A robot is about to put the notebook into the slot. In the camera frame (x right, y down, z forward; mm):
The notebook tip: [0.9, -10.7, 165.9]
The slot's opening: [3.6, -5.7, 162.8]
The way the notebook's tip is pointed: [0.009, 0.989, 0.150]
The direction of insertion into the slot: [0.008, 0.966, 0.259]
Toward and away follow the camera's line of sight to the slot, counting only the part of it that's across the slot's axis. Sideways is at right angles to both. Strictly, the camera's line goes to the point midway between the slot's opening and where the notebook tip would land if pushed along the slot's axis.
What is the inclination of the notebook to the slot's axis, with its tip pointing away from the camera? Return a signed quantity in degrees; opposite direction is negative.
-6
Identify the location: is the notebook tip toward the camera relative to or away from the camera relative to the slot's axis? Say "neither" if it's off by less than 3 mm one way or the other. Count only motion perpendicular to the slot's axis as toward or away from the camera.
Away
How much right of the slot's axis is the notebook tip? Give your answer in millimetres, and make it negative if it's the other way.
-2.7
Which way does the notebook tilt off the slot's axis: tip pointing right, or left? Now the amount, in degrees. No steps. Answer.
0°
